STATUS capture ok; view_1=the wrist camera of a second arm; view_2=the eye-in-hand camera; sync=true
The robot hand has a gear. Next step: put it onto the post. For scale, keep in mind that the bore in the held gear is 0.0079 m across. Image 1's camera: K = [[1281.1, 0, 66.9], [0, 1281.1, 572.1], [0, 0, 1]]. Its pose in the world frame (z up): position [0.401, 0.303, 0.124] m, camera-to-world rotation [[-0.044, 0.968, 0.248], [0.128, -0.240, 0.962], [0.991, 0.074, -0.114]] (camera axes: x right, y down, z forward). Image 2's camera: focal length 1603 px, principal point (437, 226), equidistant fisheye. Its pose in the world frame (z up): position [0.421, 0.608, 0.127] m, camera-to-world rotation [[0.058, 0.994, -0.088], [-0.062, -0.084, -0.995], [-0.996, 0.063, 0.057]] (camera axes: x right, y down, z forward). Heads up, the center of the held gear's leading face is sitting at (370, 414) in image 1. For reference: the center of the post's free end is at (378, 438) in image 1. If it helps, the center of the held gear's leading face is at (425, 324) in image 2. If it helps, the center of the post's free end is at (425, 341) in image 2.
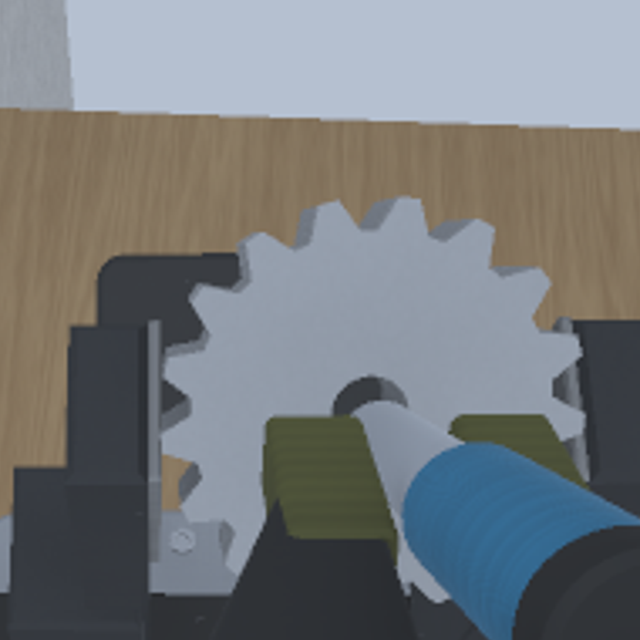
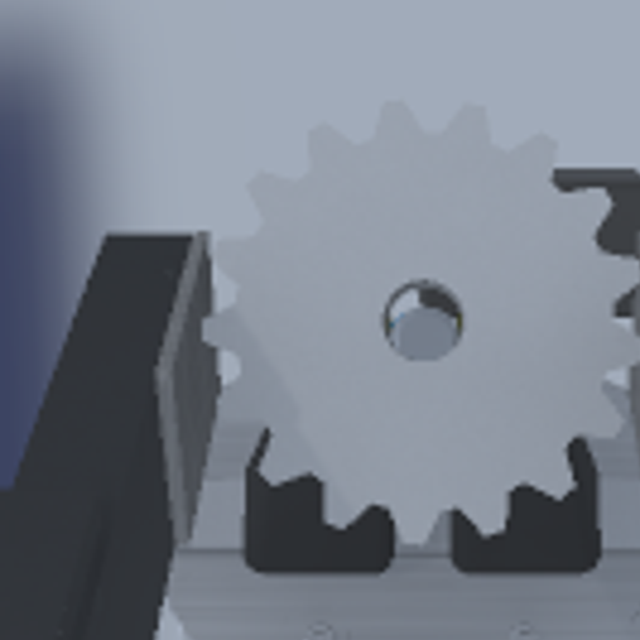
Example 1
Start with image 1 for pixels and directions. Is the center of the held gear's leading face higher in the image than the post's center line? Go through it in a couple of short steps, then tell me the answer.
Leading end at (370, 414), post at (378, 438)
Gap along the axis ≈ 5.6 mm
Pushed straight on, it lands at (379, 421)
Its miss has a component of 16.6 px up in the image
Scale that way ≈ 10.1 px/mm
Offset = 16.6 / 10.1 = 1.6 mm
Answer: Yes
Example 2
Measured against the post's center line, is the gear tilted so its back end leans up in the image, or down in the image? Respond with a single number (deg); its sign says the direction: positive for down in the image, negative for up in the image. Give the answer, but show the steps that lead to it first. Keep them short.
Leading end at (370, 414)
10 mm back along its center line: (355, 403)
If it were straight, that would be at (354, 403)
The difference has a component of 0.2 px down in the image
At about 9.08 px/mm, that's 0.2 / 9.08 = 0.0 mm
Its back end leans asin(0.0 / 10) = 0° that way
Answer: 0
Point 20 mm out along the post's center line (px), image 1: (346, 413)
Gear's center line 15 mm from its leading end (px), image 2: (423, 321)
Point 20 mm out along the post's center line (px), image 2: (426, 337)
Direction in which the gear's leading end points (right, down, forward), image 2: [0.00, 0.09, 1.00]
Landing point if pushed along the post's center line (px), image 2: (424, 326)
